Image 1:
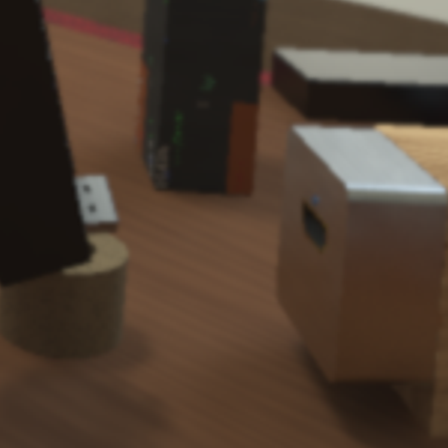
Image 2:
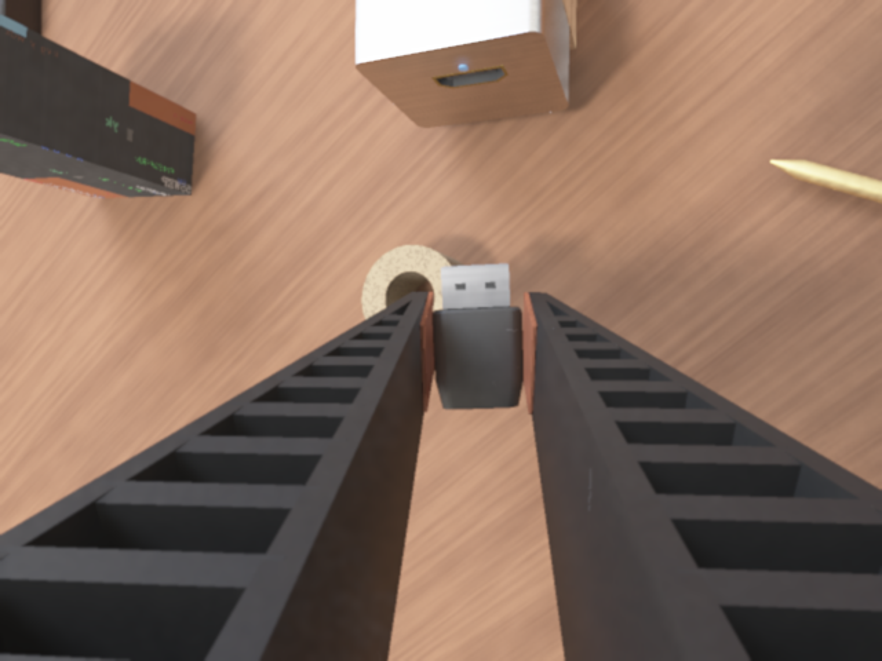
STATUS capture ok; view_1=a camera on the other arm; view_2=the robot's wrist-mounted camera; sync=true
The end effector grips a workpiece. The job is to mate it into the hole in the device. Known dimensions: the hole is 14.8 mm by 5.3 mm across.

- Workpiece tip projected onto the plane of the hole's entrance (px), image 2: [476, 70]
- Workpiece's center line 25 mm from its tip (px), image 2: [479, 382]

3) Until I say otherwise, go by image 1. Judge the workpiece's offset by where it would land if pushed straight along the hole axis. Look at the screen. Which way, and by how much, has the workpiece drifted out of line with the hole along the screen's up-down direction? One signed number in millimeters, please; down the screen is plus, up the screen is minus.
-2.1 mm
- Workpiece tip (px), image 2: [474, 265]
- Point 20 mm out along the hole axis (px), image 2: [470, 169]
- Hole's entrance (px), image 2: [471, 78]
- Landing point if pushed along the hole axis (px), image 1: [318, 216]

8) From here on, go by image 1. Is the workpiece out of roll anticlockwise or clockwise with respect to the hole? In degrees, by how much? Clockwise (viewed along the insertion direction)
Clockwise, 17°
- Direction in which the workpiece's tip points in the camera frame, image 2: [-0.05, -1.00, -0.07]
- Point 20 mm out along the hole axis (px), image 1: [215, 223]
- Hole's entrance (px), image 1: [313, 227]
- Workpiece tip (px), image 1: [111, 207]

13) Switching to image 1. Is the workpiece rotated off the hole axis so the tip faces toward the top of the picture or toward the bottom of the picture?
Up

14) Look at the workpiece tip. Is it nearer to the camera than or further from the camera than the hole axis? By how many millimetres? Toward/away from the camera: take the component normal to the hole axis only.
Nearer, 3.0 mm

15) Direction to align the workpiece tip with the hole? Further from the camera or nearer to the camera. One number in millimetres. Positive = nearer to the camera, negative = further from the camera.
-3.0
